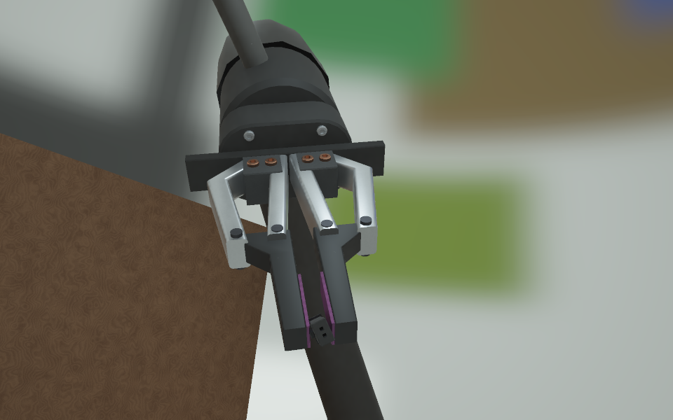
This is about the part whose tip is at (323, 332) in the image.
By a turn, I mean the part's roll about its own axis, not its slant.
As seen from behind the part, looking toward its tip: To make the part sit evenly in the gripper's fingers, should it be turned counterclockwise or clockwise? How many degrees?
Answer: counterclockwise, 18.8°
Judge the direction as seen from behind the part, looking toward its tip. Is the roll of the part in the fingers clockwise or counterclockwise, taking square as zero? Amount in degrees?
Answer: clockwise, 18.8°
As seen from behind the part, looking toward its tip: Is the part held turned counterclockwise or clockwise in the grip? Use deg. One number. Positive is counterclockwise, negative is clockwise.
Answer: -18.8
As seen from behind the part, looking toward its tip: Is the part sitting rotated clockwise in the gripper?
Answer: yes
